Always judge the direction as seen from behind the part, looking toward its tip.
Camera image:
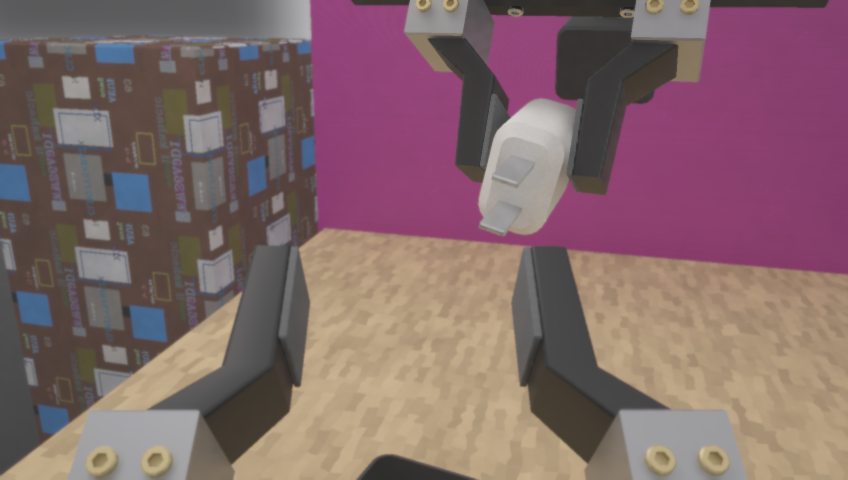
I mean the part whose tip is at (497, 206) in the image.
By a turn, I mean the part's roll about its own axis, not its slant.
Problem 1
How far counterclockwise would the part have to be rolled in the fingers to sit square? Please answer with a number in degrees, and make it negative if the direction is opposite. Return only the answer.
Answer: -13
